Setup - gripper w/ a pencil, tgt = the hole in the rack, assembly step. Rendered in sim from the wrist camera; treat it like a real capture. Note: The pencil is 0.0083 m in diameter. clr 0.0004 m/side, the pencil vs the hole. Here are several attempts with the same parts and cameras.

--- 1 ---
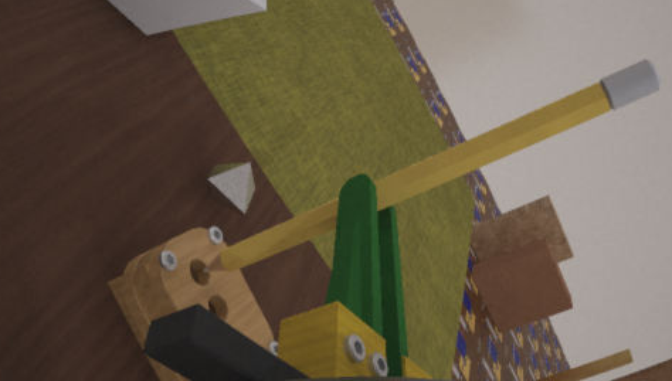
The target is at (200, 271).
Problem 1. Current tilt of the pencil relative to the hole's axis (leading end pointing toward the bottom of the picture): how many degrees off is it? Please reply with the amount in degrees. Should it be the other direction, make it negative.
0.0
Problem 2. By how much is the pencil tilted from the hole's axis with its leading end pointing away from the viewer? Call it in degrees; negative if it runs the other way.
0.0
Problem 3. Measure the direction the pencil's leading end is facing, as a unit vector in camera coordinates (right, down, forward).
[-0.85, 0.38, 0.36]

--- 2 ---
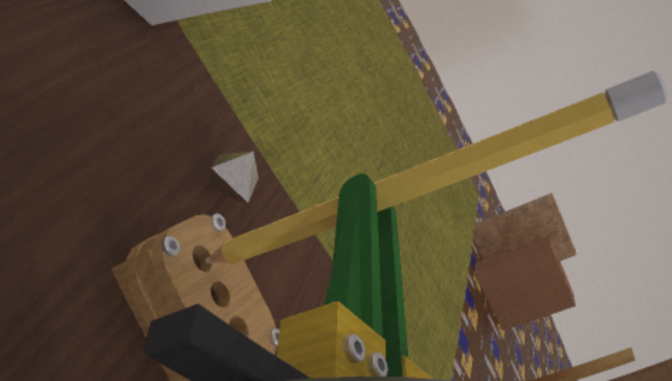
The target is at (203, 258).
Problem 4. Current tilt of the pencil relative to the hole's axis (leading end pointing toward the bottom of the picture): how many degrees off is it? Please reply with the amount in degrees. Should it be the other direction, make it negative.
-1.9
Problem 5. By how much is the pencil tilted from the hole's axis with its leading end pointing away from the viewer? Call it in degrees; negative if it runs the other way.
2.1
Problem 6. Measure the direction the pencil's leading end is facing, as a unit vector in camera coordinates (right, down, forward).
[-0.85, 0.34, 0.41]

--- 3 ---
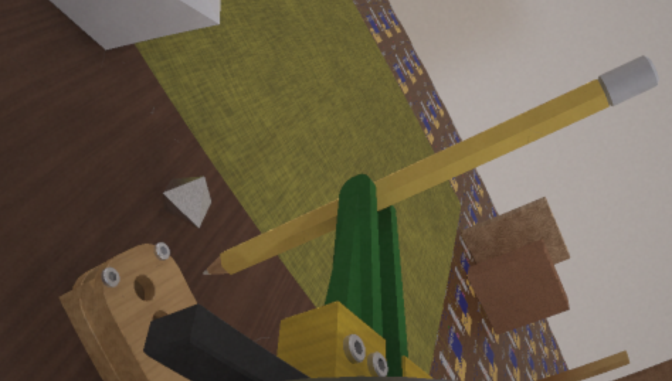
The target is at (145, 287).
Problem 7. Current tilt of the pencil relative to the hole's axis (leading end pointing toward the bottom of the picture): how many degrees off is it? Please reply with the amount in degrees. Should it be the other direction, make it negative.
0.6
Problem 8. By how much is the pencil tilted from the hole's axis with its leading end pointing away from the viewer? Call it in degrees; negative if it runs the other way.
-0.5
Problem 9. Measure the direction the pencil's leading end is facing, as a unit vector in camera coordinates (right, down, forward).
[-0.85, 0.39, 0.35]

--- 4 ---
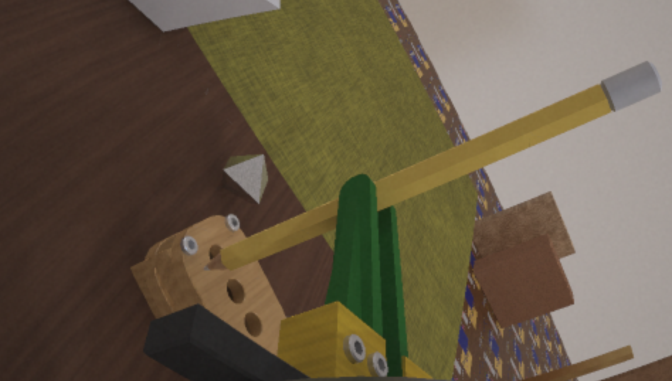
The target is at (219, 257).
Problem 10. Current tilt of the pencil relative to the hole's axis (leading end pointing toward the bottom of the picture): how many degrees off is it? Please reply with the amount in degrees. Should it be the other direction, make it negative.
0.0
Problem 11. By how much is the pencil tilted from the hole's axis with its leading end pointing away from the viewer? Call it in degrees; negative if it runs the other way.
0.0
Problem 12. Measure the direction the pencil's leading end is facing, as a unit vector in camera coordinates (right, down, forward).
[-0.85, 0.37, 0.37]

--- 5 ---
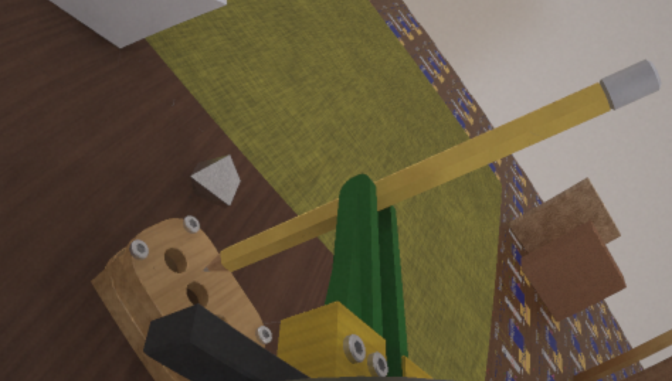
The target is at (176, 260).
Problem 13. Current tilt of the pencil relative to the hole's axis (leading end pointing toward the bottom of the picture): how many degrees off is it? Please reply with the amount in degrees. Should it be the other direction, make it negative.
-8.5
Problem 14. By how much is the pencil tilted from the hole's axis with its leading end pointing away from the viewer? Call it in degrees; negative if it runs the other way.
-2.5
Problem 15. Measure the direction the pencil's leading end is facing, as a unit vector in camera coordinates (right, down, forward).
[-0.85, 0.38, 0.36]

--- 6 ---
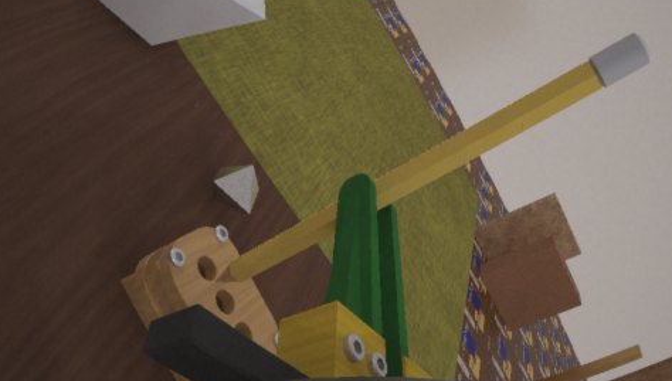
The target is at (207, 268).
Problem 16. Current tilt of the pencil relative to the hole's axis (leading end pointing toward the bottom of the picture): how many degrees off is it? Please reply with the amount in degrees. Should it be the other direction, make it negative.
3.4
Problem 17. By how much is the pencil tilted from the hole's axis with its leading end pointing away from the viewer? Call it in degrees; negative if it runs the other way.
1.6
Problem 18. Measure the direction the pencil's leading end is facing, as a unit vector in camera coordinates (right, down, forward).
[-0.80, 0.45, 0.39]

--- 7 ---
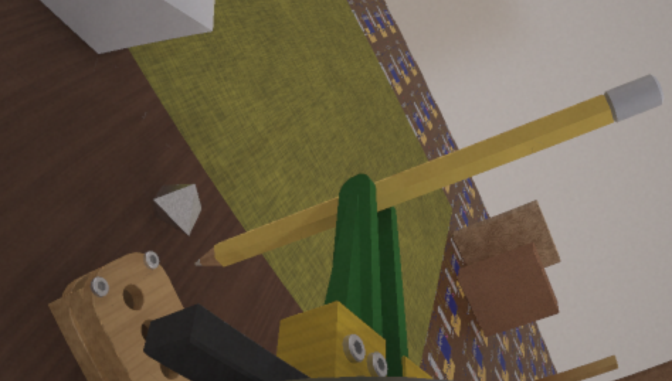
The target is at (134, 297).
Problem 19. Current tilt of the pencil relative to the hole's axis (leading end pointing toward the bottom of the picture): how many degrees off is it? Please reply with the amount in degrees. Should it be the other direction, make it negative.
-1.6
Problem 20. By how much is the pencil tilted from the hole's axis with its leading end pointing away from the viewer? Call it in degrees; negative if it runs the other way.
-1.4
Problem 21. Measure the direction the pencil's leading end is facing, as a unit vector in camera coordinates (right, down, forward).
[-0.88, 0.34, 0.33]

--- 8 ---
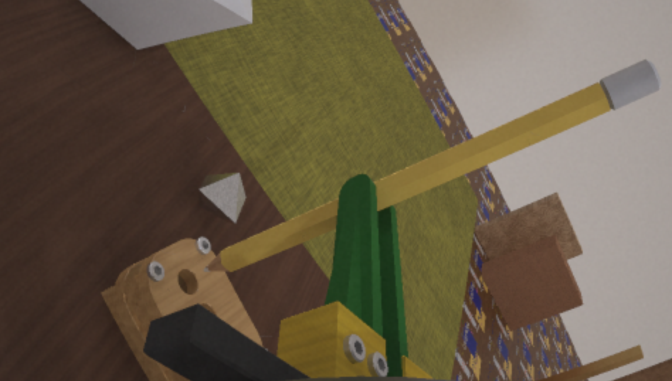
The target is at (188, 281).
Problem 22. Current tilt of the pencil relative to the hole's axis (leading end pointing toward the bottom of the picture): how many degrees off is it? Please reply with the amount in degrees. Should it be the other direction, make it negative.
-1.1
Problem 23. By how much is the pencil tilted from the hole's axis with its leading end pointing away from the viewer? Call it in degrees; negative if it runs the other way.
-1.0
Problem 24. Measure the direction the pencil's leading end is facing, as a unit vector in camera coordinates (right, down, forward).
[-0.85, 0.38, 0.36]
